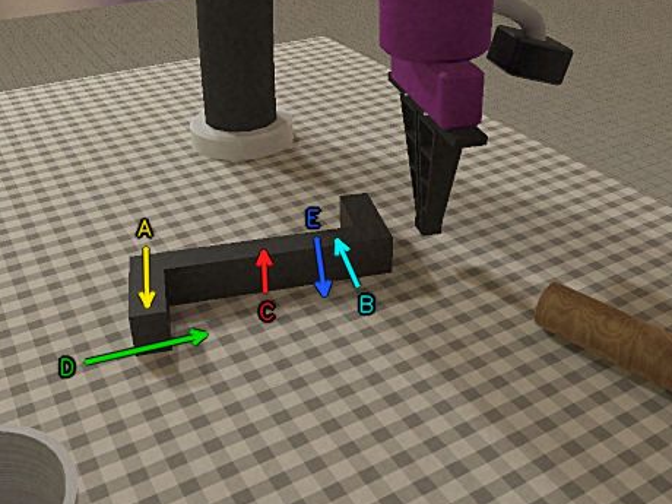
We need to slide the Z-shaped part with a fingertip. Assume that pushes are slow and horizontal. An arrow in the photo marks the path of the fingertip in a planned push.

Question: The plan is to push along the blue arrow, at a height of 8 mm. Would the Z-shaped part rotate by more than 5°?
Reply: Yes
